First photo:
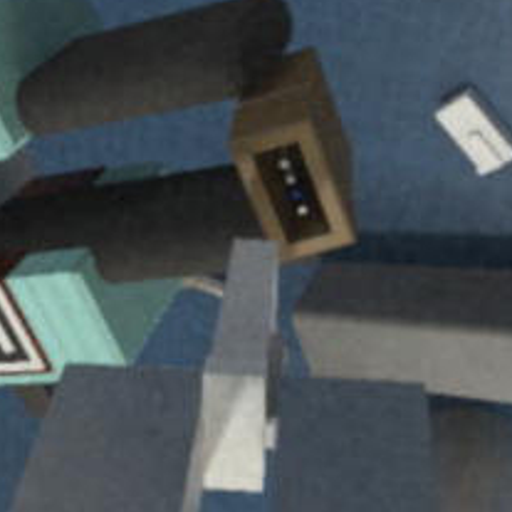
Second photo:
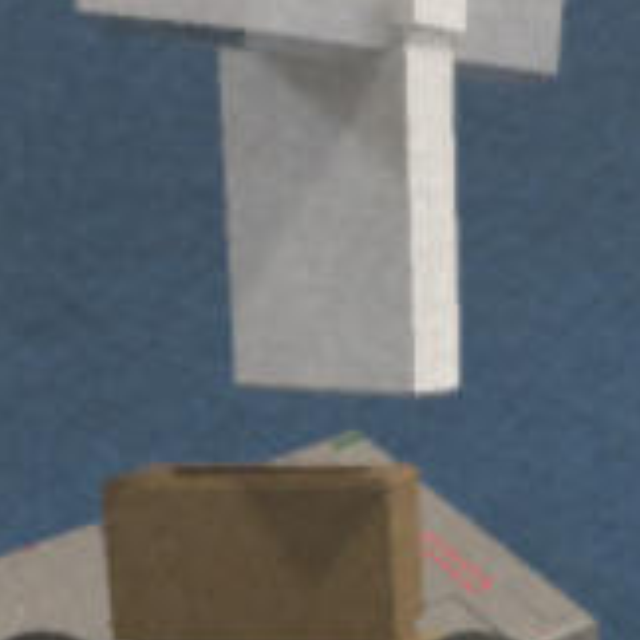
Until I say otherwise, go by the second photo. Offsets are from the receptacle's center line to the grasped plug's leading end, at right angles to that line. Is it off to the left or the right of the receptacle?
right
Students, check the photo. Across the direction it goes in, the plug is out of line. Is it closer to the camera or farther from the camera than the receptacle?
Closer
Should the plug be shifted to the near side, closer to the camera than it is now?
No
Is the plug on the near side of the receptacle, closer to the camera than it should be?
Yes
